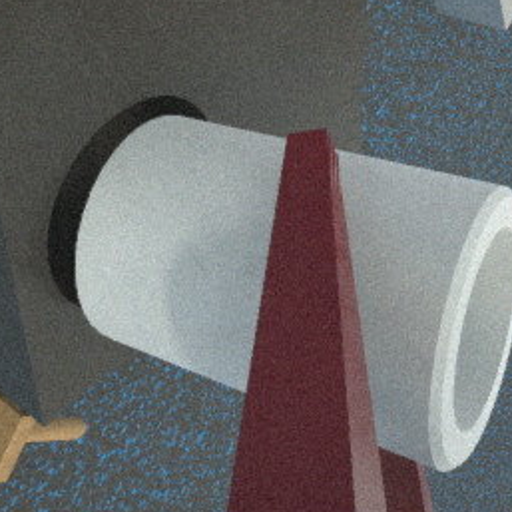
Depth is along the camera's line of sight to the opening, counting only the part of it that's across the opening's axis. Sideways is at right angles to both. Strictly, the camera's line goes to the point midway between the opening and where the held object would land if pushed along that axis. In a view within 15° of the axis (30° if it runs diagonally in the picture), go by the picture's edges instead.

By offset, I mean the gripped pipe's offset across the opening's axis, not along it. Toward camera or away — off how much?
3 mm away from the camera.
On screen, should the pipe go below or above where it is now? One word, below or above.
above
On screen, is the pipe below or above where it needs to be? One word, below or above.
below
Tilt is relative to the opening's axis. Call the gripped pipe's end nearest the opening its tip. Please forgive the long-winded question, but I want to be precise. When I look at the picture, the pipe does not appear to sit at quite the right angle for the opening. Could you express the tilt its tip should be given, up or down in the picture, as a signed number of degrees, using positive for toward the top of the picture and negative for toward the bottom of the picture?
+9.7°
